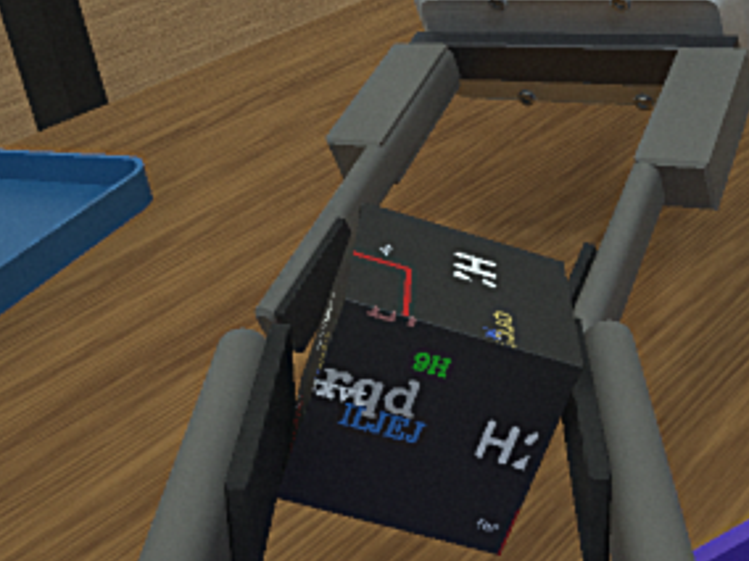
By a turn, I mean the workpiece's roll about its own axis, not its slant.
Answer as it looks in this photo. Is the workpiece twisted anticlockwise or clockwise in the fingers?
clockwise
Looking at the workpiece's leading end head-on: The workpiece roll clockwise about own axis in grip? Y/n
no
